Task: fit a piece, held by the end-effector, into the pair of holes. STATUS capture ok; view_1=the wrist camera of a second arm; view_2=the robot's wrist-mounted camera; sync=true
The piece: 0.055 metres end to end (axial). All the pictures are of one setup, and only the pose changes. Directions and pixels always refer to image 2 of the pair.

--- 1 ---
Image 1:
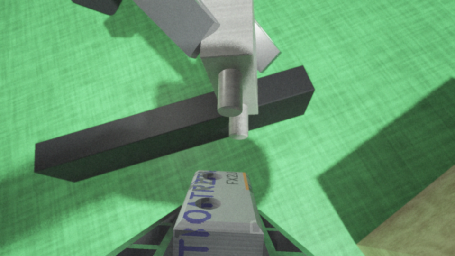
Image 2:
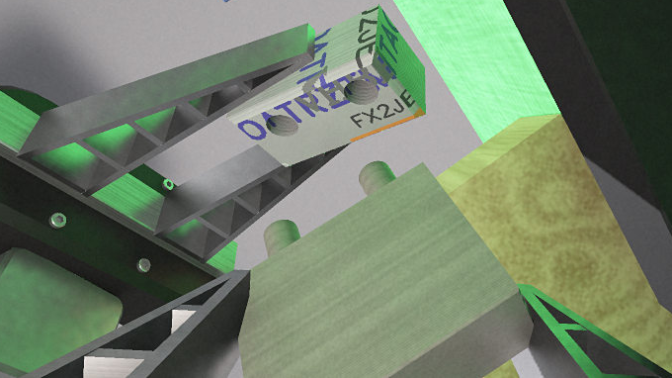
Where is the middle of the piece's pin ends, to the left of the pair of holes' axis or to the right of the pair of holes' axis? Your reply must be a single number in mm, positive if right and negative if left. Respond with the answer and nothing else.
5.9
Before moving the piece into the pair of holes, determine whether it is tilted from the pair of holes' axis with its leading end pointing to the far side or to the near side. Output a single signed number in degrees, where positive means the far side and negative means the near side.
21
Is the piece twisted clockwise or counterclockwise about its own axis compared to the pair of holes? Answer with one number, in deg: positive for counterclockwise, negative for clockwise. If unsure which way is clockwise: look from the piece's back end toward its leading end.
-10
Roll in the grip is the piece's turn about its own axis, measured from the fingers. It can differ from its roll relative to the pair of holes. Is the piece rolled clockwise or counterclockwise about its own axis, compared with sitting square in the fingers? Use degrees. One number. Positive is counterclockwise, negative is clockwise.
27
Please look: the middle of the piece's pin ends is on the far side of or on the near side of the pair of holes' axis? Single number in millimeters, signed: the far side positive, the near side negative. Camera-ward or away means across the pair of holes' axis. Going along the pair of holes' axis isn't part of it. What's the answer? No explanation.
6.1
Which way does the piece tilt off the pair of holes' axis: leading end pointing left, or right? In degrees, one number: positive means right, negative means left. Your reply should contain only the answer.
-19
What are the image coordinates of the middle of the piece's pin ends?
(327, 202)
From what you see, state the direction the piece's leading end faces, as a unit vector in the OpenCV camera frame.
[-0.36, -0.46, 0.81]

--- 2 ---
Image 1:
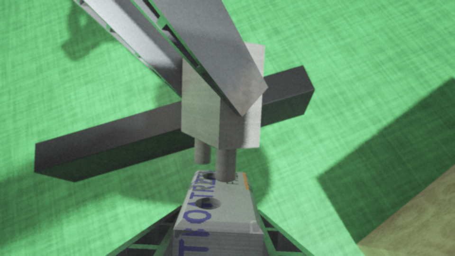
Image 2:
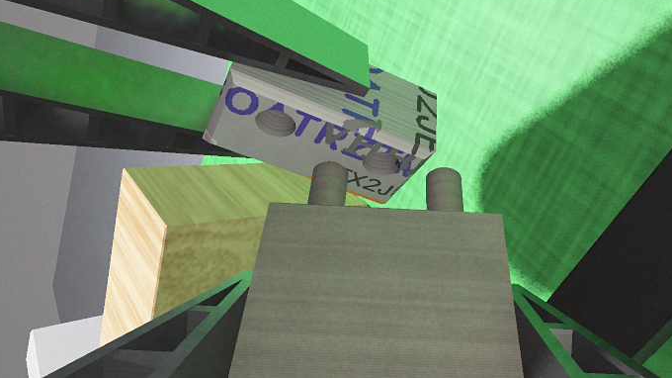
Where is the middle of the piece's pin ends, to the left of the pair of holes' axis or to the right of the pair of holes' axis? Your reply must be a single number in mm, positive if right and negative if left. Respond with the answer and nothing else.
15.0
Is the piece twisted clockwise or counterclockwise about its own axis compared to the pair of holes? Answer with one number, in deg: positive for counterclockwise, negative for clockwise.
26
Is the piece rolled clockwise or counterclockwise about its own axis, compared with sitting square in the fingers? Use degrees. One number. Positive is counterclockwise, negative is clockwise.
0
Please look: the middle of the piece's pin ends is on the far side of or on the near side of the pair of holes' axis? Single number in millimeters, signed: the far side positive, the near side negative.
5.2
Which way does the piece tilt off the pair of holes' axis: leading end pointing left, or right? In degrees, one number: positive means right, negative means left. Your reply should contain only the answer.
-2
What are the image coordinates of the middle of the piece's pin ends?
(387, 173)
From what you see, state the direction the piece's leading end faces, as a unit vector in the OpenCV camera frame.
[0.04, -0.72, 0.69]
